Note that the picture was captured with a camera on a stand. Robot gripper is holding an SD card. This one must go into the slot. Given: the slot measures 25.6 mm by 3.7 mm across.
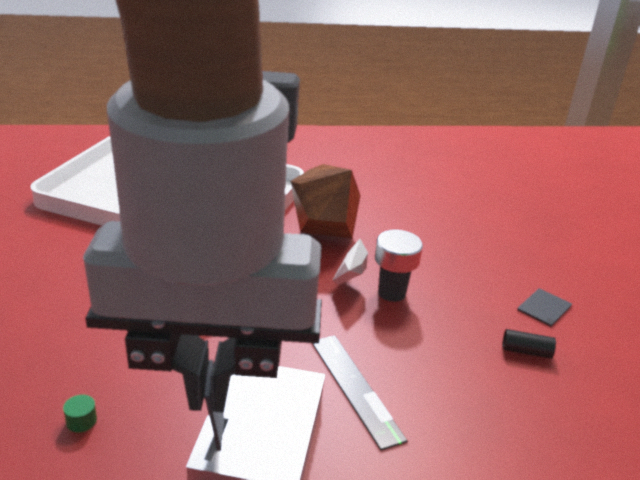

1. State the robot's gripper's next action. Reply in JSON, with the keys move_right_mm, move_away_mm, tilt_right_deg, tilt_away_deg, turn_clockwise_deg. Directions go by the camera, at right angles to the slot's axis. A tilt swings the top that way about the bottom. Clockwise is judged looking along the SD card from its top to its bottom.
{"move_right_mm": -1.9, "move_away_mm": 3.5, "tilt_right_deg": 9, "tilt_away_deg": -4, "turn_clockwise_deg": 14}
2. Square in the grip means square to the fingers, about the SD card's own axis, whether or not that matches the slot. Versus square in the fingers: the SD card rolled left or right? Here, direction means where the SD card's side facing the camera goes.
right
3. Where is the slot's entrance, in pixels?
x=216, y=438
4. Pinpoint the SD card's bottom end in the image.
x=221, y=431
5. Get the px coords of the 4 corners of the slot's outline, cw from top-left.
x=221, y=417, x=228, y=418, x=212, y=460, x=204, y=459
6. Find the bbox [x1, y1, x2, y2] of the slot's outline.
[204, 417, 228, 460]
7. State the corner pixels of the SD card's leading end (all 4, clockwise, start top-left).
x=220, y=413, x=224, y=412, x=222, y=451, x=217, y=452
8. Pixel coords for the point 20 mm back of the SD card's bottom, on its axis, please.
x=213, y=398
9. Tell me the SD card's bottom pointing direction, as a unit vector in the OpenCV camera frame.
[0.10, 0.87, 0.48]
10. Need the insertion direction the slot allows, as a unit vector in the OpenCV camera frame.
[-0.07, 0.85, 0.53]
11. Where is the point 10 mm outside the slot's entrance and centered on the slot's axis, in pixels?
x=216, y=423
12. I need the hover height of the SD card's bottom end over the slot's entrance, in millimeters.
8
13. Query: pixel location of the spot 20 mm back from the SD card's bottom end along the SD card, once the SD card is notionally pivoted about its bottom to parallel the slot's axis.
x=220, y=399
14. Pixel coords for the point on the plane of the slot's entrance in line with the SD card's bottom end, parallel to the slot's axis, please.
x=221, y=444
